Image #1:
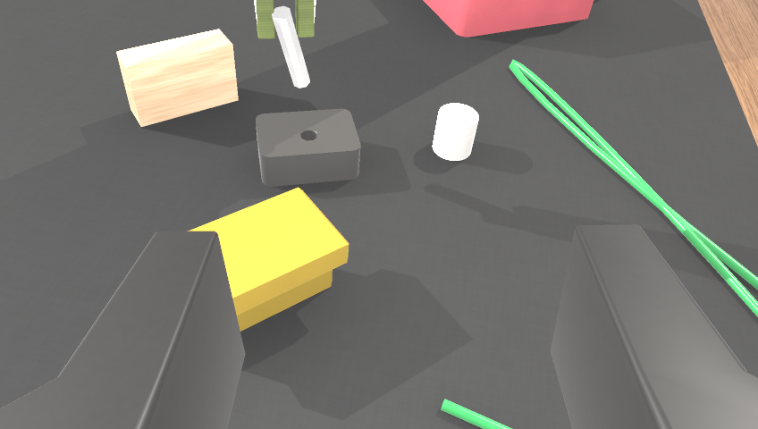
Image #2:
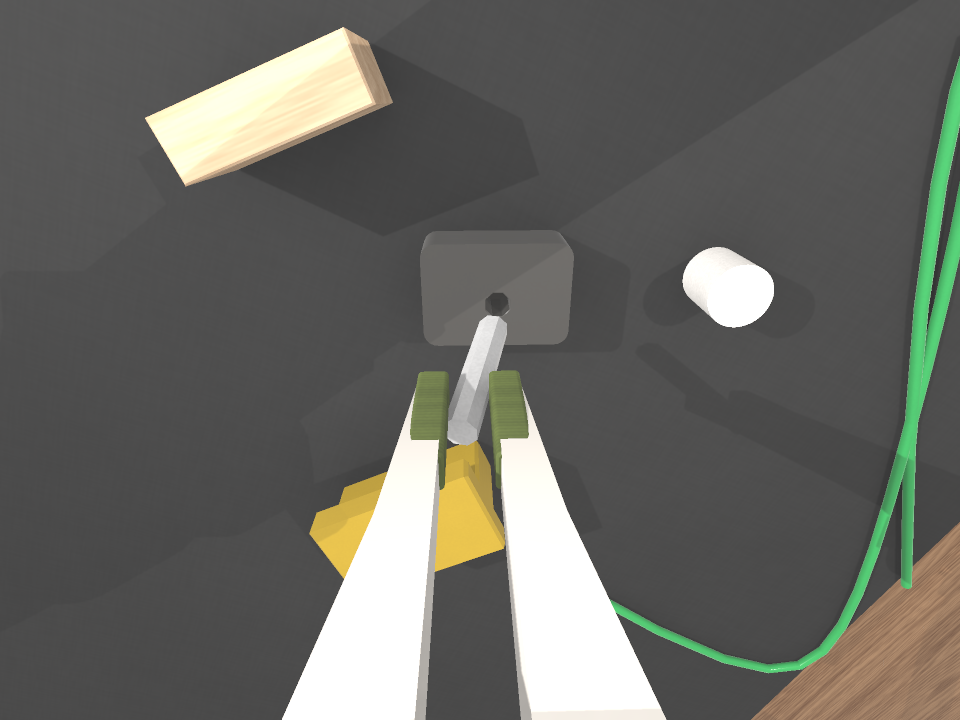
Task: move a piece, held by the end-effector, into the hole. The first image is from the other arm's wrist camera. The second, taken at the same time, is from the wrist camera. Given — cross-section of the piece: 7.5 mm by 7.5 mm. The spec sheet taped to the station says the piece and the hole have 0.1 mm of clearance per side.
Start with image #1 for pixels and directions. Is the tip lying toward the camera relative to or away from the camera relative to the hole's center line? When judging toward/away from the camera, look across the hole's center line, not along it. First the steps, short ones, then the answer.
Image #1: tip at [301, 81], hole at [309, 135]
Image #2: tip at [493, 327], hole at [497, 304]
Let g be the gap along the axis, d the offset away from image #1's camera, and s the offset to the right in image #1
s ≈ -3.2 mm
In image #1 it looks 23.9 mm out along the axis: 0.79 g + 0.61 d = 23.9
In image #2 it looks 5.8 mm out along the axis: 0.35 g - 0.9 d + 0.26 s = 5.8
Solving: g = 27.6 mm, d = 3.4 mm
=> Away
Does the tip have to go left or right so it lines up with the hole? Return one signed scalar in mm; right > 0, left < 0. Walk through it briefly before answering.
Tip at [301, 81], hole at [309, 135]
Gap along the axis ≈ 27.6 mm
Pushed straight in, it lands at [302, 130]
Its miss has a component of 6.6 px left
Scale that way ≈ 2.1 px/mm
Offset = 6.6 / 2.1 = 3.1 mm
=> 3.1
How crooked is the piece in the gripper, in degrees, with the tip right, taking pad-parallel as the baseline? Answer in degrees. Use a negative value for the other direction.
13
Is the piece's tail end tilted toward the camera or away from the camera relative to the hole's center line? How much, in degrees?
14° toward
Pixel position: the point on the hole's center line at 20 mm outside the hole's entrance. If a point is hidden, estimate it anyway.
[308, 100]
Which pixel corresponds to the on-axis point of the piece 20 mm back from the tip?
[291, 49]
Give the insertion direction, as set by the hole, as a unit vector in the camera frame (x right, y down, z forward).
[-0.08, 0.71, 0.70]
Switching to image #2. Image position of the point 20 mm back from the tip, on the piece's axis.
[478, 374]
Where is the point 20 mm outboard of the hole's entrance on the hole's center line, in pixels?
[501, 329]
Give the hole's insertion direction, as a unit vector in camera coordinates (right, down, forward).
[-0.02, -0.44, 0.90]
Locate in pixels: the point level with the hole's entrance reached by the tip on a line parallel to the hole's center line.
[489, 293]
